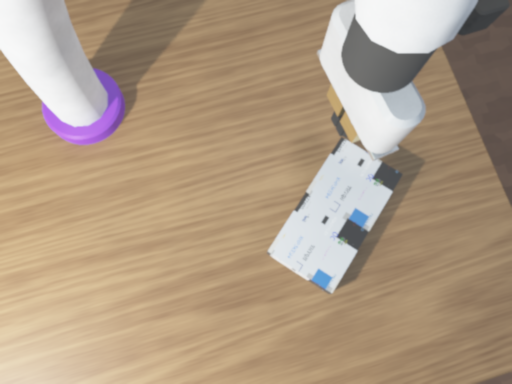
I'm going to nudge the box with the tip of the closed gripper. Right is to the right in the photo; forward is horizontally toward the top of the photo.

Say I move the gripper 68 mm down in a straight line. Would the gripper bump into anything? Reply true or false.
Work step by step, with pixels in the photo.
Path of the gripper's tip: (343, 124) to (329, 147)
Height above the table: 108 mm to 41 mm
Nothing is in the way.
Answer: false
